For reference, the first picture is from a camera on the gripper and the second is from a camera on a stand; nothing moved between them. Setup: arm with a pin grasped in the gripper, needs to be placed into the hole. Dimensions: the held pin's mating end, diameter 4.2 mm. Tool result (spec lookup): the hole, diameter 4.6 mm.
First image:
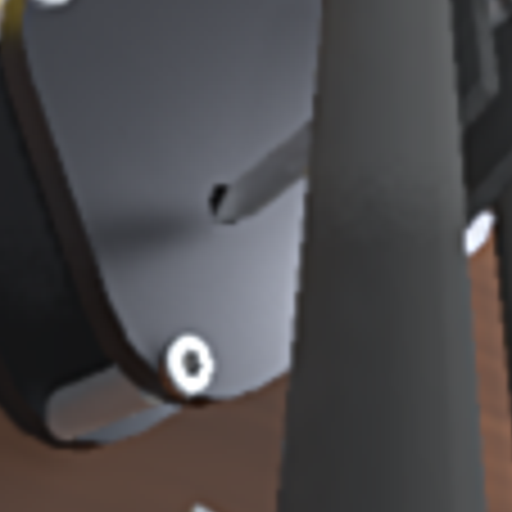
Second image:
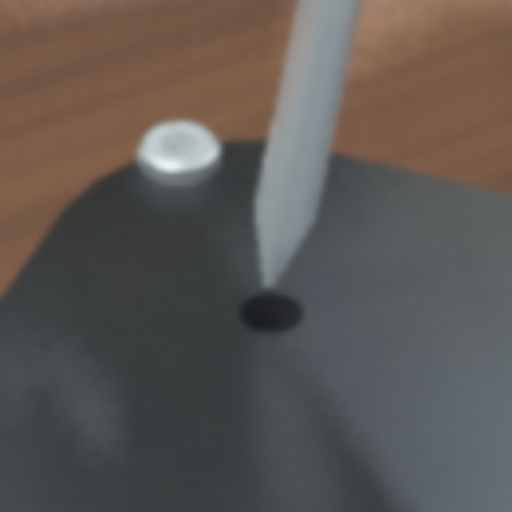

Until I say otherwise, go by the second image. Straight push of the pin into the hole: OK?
No. Swing the pin's back end 10° left, pivoting on its tip. Move the pin 2.9 mm closer to the camera. Then push it straight in.
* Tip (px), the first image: (214, 222)
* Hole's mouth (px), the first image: (225, 204)
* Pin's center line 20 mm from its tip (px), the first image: (316, 141)
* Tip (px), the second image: (269, 285)
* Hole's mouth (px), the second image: (271, 313)
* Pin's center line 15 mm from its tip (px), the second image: (307, 108)
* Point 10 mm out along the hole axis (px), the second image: (272, 197)
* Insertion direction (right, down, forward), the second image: [-0.03, 0.71, 0.71]
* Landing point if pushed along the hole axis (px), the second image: (269, 287)
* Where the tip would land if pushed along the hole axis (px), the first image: (213, 222)
